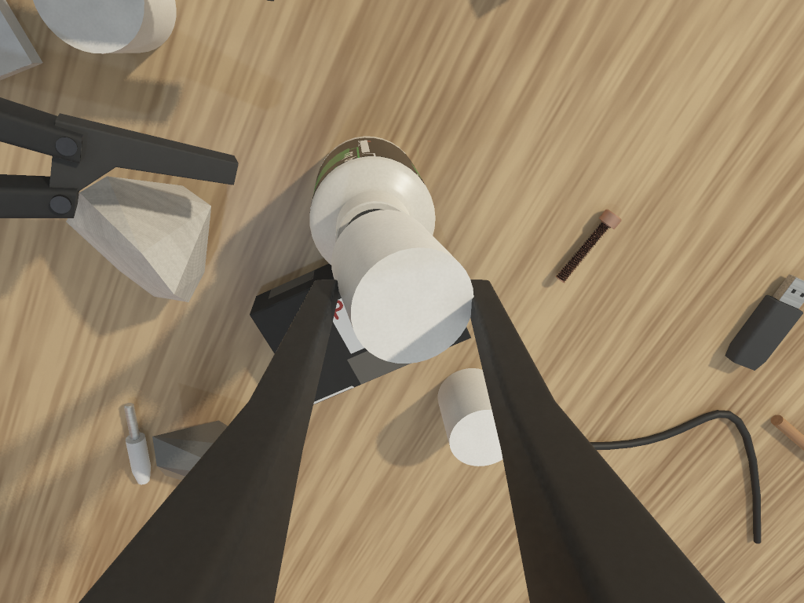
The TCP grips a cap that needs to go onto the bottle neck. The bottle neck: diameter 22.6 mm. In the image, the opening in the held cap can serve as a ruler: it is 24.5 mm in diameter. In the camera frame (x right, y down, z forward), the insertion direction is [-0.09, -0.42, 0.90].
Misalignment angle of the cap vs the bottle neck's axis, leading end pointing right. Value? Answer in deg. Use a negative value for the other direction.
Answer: -9.0

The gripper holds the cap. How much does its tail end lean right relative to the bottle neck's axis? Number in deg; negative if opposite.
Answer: 9.0

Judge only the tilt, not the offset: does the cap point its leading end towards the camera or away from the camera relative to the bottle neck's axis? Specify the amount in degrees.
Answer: Towards, 1.4 degrees

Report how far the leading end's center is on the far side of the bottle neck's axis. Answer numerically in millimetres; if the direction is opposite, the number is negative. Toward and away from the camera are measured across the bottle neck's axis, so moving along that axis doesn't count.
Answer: 5.1

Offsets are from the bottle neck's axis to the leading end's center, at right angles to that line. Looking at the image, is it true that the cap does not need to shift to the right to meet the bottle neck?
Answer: Yes

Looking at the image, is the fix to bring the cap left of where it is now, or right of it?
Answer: The fix is to bring it left.
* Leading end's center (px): [383, 260]
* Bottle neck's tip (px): [376, 241]
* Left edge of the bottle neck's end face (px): [338, 247]
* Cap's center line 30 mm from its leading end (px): [411, 305]
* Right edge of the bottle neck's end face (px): [414, 234]
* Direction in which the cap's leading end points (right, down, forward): [-0.25, -0.41, 0.88]
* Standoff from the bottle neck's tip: 2.4 mm
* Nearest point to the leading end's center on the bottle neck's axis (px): [376, 244]
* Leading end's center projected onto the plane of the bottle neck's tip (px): [382, 257]
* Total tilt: 9.1 degrees
